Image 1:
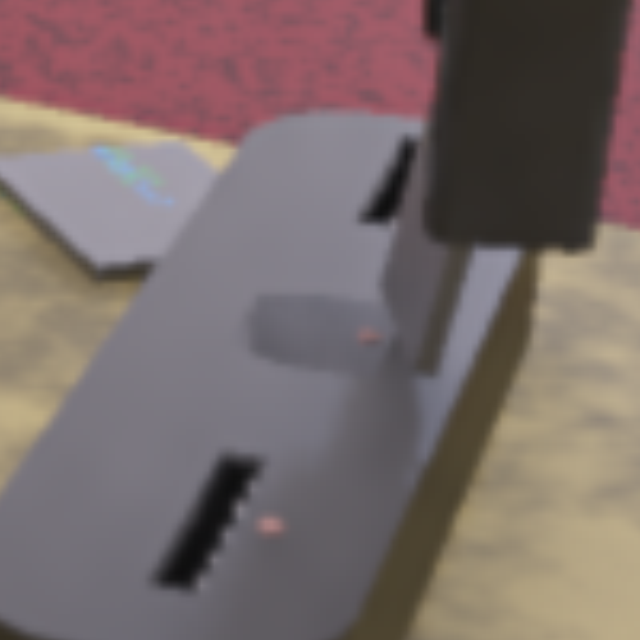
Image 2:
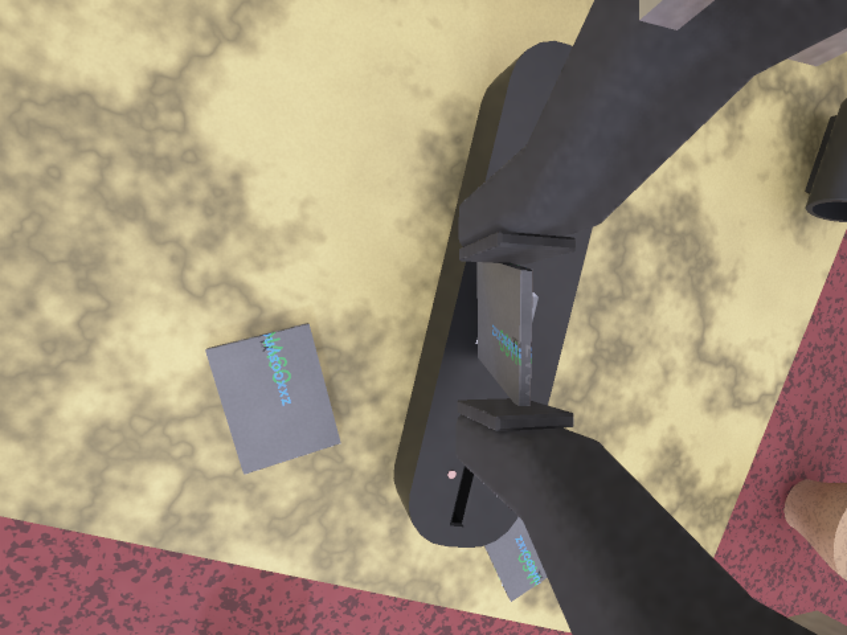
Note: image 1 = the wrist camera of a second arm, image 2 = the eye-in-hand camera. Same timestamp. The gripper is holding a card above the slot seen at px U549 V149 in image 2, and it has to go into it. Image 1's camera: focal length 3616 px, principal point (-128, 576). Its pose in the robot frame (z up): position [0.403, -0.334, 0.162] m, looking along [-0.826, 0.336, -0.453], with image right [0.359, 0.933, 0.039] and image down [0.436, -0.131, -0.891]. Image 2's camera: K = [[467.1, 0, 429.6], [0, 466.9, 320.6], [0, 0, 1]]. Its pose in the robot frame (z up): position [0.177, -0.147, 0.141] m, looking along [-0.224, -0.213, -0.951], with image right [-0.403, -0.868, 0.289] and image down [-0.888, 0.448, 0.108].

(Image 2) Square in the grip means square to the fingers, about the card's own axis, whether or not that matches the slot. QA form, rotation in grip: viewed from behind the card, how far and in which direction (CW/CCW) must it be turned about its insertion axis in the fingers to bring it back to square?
4° CW
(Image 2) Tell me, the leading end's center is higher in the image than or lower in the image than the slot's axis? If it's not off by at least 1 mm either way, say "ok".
Lower
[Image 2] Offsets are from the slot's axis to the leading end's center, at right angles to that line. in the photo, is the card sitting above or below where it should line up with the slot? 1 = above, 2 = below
2
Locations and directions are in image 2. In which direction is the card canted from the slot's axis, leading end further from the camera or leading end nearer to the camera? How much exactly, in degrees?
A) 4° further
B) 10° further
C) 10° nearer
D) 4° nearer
B
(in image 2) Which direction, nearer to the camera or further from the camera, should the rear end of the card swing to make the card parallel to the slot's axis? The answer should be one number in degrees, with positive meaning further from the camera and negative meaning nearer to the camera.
10
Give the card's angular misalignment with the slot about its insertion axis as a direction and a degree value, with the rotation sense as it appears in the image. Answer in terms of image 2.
anticlockwise 17 deg
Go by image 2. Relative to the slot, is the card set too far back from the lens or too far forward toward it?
Too far forward toward the lens, 23.9 mm.
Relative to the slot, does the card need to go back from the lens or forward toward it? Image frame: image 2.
Back from the lens, 23.9 mm.
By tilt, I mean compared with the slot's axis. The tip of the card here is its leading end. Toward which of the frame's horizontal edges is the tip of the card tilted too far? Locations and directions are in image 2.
Toward the top edge
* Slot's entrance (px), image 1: (210, 519)
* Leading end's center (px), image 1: (406, 331)
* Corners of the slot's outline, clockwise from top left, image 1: (228, 454), (262, 459), (191, 589), (154, 582)
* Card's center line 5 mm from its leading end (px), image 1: (421, 278)
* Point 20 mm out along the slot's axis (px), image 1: (231, 282)
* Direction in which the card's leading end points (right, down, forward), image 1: [-0.21, 0.91, 0.37]
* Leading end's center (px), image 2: (481, 307)
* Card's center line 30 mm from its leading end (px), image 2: (522, 338)
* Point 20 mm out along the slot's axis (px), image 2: (603, 124)
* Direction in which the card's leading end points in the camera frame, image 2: [-0.12, -0.21, 0.97]
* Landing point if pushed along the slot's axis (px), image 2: (479, 307)
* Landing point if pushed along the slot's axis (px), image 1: (404, 345)
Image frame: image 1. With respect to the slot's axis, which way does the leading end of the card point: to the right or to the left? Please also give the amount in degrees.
Left, 9°
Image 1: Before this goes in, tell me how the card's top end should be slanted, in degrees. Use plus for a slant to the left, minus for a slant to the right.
+9°
